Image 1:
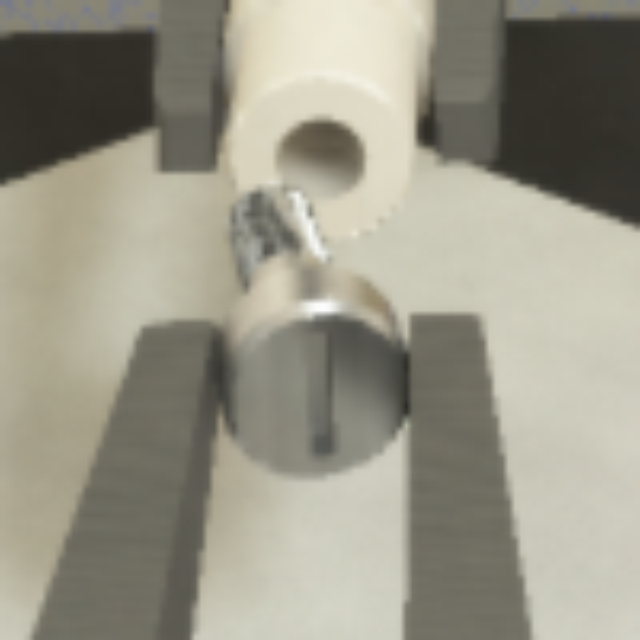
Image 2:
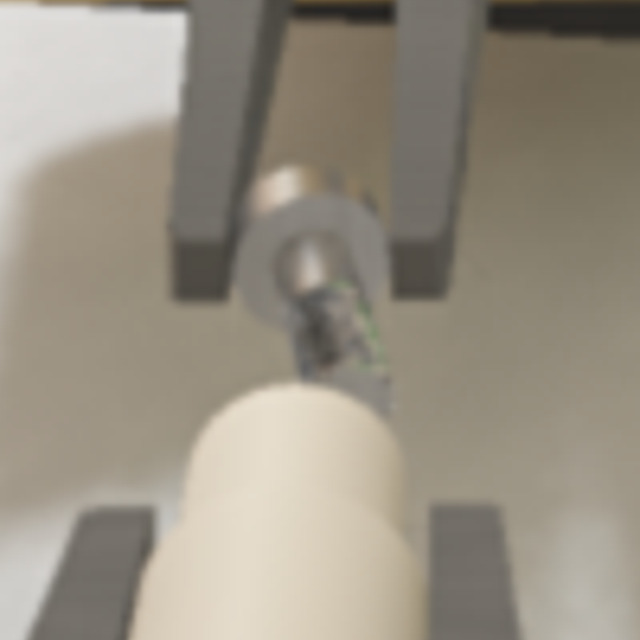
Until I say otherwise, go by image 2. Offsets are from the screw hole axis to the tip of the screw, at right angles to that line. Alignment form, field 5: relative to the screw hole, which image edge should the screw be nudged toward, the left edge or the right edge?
Left edge
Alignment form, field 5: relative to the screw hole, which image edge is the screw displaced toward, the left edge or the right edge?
Right edge
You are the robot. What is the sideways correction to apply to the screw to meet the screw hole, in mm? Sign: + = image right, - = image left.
-3.0 mm
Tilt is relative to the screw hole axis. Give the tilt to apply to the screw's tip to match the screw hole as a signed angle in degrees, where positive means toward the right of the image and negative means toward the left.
-11°
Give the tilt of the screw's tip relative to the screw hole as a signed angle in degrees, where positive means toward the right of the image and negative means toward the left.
+11°
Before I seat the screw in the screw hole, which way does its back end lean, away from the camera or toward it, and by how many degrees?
Toward the camera, by 2 degrees.
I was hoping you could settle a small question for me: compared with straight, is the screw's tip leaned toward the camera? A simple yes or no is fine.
No
